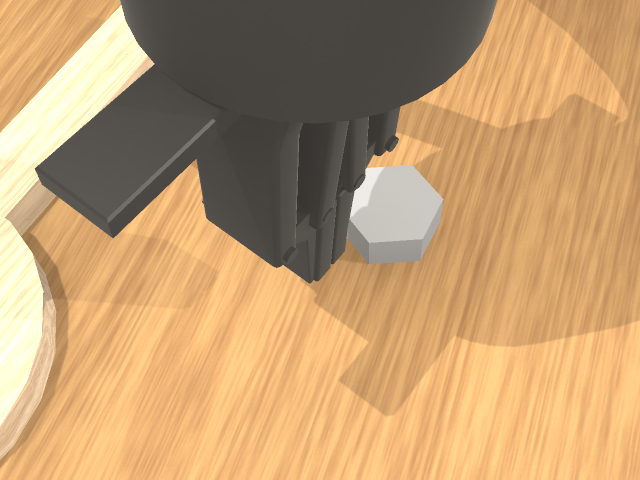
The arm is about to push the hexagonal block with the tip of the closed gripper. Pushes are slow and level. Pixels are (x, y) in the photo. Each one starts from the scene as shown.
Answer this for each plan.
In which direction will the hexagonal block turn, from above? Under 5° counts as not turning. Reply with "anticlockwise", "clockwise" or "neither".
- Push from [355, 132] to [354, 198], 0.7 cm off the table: anticlockwise
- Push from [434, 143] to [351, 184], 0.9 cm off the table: anticlockwise
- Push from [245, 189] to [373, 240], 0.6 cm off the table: anticlockwise
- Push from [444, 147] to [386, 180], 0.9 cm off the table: anticlockwise
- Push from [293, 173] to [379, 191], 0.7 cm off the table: clockwise
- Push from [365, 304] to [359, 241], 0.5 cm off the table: clockwise
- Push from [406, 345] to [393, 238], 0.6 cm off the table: neither
